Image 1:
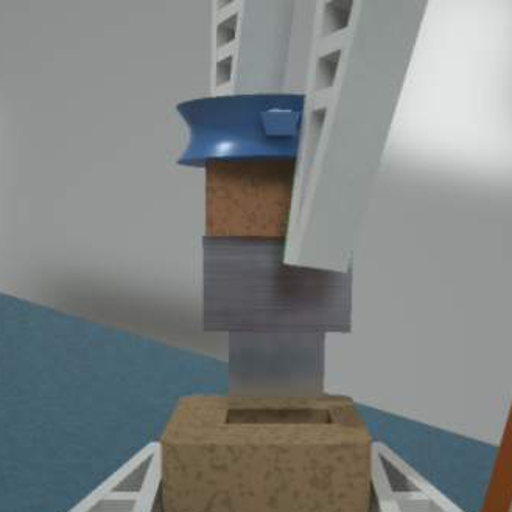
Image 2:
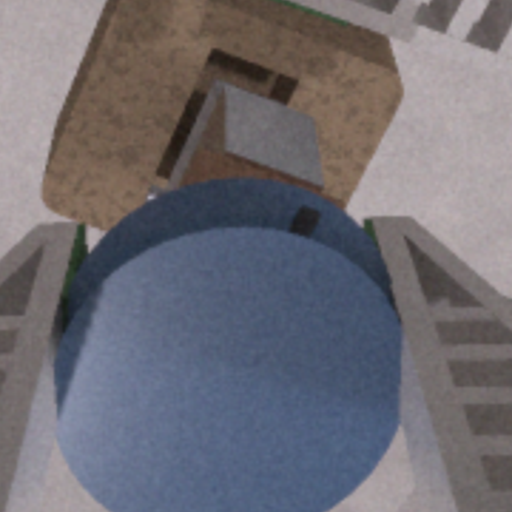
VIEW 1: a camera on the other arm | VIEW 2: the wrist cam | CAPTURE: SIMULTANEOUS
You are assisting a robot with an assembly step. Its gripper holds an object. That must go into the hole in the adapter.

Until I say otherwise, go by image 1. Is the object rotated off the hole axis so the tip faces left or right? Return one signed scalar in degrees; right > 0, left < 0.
0
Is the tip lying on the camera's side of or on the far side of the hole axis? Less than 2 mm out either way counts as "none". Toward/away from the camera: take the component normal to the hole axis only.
none
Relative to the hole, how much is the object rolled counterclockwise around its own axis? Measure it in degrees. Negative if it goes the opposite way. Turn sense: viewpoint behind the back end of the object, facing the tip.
0
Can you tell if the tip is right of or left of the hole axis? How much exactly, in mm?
left, 0.5 mm
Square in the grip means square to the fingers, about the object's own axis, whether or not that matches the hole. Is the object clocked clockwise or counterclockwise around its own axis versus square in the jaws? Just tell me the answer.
clockwise
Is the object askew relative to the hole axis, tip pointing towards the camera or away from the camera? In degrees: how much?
0°
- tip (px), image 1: (276, 393)
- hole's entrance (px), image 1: (278, 415)
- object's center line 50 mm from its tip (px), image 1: (278, 134)
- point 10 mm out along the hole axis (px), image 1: (278, 366)
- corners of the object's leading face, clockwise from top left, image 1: (233, 388), (317, 388), (321, 398), (231, 398)
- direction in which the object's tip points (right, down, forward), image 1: [-0.01, 0.98, 0.18]
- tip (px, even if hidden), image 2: (223, 146)
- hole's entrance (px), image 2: (225, 128)
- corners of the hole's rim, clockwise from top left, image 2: (212, 47), (299, 80), (238, 205), (154, 175)
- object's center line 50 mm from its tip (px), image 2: (228, 367)
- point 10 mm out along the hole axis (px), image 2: (226, 162)
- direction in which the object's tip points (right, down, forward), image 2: [-0.01, -0.41, 0.91]
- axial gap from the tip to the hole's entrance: 4.6 mm
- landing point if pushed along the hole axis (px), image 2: (223, 131)
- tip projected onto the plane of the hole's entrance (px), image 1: (275, 415)
